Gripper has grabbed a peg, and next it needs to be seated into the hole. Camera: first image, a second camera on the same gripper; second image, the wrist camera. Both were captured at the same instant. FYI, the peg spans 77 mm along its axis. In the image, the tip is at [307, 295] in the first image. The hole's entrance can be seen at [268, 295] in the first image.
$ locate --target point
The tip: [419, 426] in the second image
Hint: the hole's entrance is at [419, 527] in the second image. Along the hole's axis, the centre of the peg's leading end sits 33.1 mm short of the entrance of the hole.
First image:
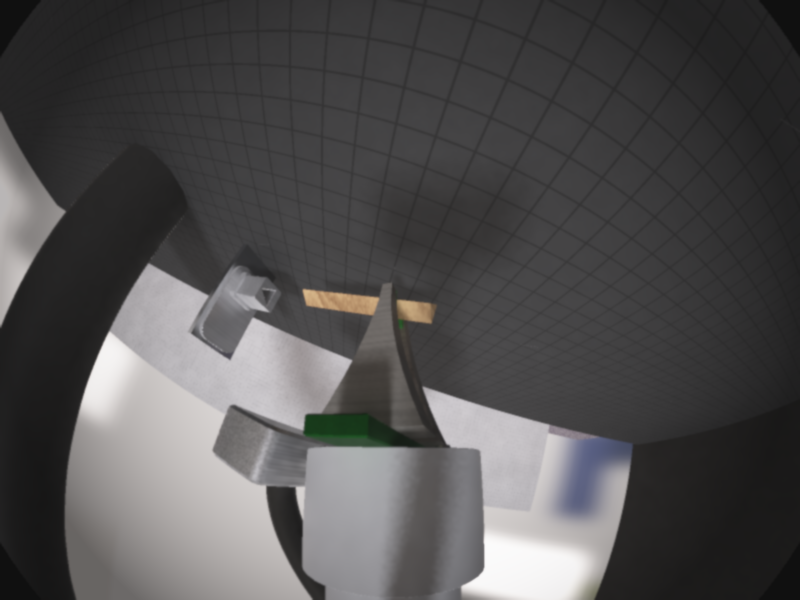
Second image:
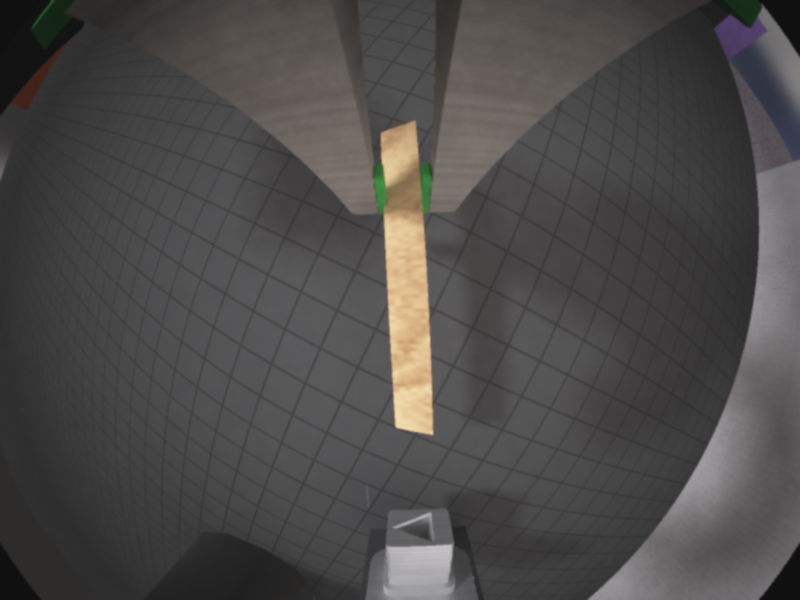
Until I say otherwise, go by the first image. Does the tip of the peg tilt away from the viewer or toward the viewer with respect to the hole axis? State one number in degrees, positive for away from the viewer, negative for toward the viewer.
1.4
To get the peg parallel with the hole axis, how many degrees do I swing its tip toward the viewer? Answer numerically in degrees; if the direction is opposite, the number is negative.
1.4
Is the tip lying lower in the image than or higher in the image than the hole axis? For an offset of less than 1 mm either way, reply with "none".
Higher
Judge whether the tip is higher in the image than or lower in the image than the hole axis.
Higher
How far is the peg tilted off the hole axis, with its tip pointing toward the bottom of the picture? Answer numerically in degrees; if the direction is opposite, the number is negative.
0.8
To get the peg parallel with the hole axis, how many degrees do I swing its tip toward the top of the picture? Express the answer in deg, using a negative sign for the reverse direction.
0.8
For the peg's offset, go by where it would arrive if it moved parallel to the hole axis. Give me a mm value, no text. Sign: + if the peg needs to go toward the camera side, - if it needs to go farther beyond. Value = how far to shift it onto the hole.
2.2
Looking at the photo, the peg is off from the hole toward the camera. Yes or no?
No
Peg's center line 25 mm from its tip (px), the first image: [341, 299]
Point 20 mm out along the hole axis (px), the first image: [289, 298]
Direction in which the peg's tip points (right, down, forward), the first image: [-0.91, -0.10, 0.41]
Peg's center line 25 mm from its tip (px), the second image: [415, 331]
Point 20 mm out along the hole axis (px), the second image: [419, 476]
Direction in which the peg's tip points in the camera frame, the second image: [0.05, 1.00, 0.02]
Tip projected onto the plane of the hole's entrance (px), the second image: [419, 517]
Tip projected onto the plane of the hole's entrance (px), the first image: [271, 290]
